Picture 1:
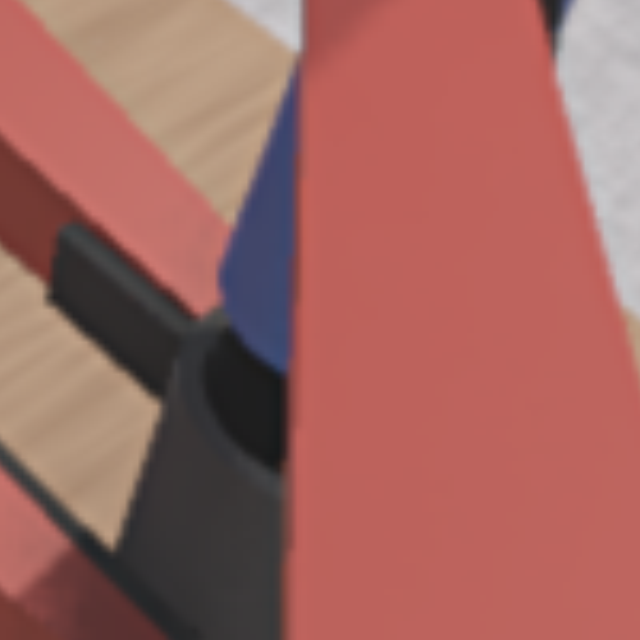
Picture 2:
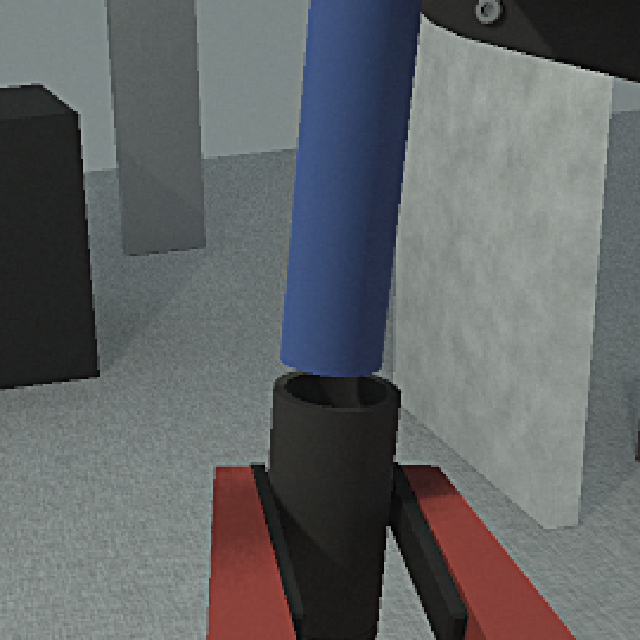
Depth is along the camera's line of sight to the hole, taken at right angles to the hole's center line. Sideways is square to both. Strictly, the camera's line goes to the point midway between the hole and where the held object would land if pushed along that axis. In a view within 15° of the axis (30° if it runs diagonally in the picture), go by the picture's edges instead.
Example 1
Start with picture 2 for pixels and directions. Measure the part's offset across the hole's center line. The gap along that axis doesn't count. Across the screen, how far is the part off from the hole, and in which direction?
1 mm to the left
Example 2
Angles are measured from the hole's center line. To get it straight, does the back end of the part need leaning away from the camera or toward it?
Toward the camera
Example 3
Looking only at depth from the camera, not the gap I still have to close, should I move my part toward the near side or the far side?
Toward the far side.
